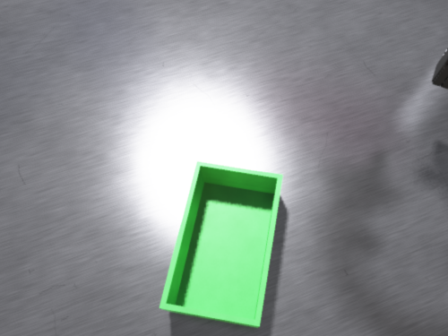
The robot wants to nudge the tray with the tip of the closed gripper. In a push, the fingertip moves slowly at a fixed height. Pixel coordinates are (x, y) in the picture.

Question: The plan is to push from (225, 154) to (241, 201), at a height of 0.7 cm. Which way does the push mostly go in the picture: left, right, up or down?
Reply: down

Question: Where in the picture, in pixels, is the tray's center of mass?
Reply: (226, 244)

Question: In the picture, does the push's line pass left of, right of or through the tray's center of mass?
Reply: Right of it

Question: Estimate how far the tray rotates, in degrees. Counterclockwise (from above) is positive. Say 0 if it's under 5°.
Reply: -11
